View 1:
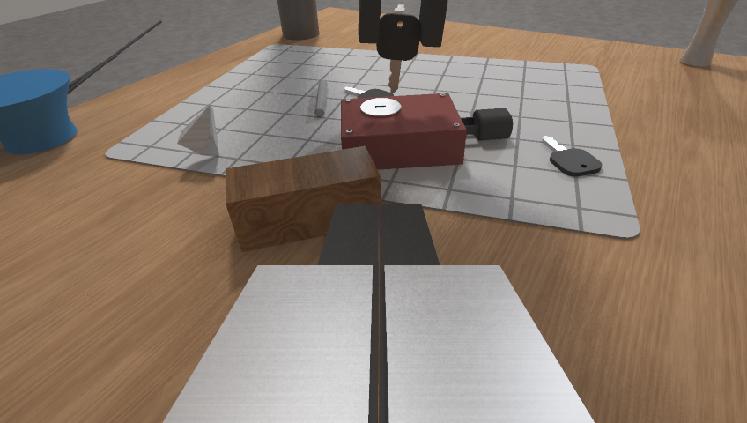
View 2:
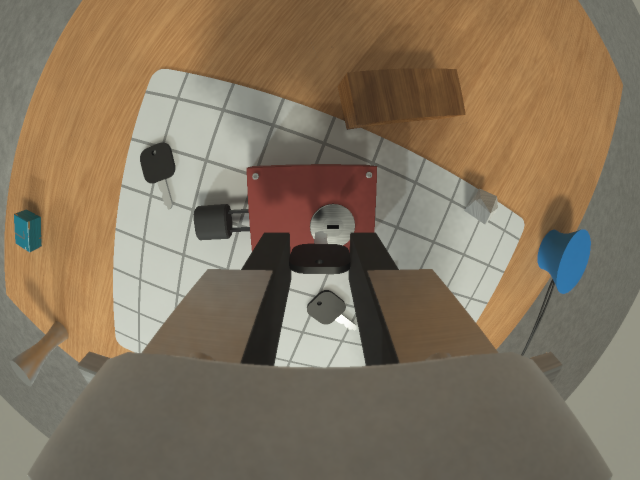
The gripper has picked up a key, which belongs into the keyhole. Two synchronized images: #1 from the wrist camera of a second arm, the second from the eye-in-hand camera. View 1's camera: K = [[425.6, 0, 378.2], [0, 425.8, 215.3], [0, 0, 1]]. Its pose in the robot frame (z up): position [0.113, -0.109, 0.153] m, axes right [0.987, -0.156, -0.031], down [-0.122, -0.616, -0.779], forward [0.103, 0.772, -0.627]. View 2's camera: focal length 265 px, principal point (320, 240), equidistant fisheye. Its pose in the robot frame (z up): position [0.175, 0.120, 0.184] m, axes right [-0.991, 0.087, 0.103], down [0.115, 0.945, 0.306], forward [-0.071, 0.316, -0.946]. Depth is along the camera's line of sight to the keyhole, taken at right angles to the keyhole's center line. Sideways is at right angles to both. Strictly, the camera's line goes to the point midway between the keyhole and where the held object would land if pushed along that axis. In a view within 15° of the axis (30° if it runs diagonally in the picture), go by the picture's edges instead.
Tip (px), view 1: (392, 92)
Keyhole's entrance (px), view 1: (380, 106)
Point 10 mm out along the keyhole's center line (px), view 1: (380, 92)
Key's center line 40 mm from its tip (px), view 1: (399, 30)
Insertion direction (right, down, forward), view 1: [0.03, 0.78, 0.63]
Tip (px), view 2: (321, 233)
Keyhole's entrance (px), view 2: (333, 227)
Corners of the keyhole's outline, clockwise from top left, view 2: (327, 225), (339, 224), (338, 228), (327, 229)
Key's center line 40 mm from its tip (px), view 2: (319, 261)
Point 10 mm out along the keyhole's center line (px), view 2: (335, 231)
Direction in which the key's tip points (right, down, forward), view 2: [0.03, -0.34, 0.94]
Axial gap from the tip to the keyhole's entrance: 9.1 mm
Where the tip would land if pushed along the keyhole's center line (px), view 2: (320, 228)
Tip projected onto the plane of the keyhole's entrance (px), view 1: (392, 105)
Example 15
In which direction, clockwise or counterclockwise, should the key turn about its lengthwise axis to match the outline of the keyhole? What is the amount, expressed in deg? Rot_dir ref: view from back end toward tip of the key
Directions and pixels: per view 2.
0°
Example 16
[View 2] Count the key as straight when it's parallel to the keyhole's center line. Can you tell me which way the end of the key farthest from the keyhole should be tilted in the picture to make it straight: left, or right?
Right
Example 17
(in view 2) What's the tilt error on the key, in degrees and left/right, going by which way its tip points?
8° right
